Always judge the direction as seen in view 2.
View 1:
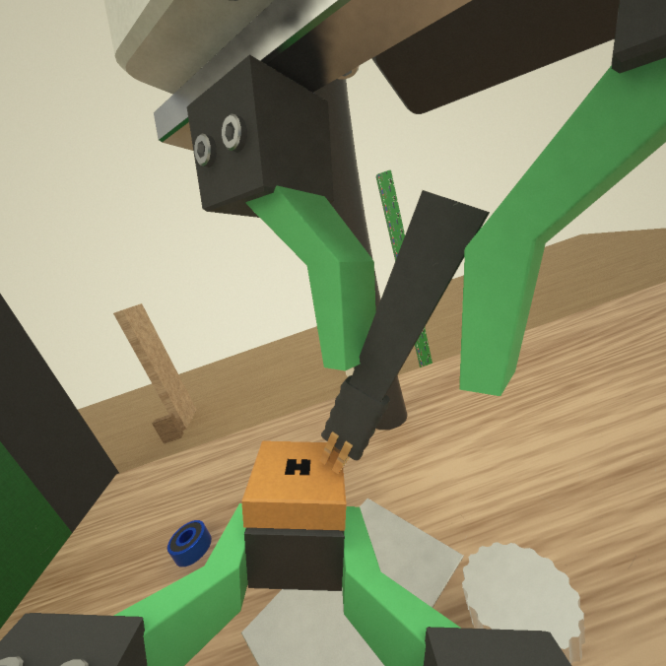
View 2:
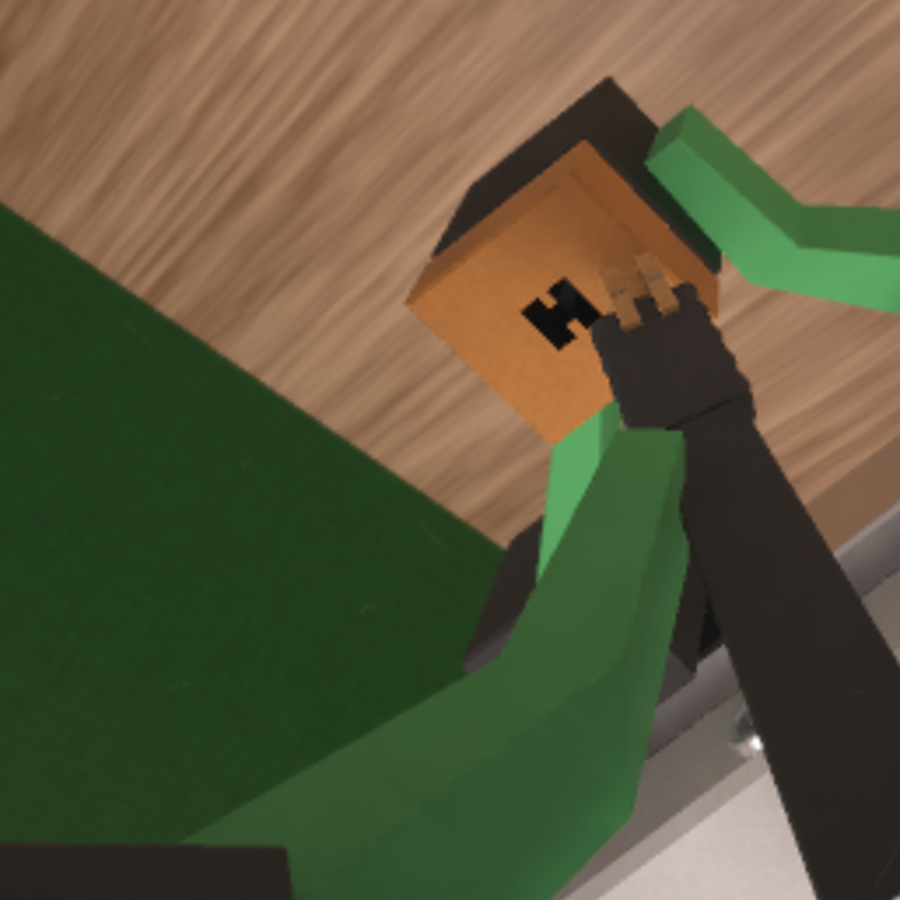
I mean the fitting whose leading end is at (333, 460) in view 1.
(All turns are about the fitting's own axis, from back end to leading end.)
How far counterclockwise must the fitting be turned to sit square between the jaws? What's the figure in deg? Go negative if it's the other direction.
-8
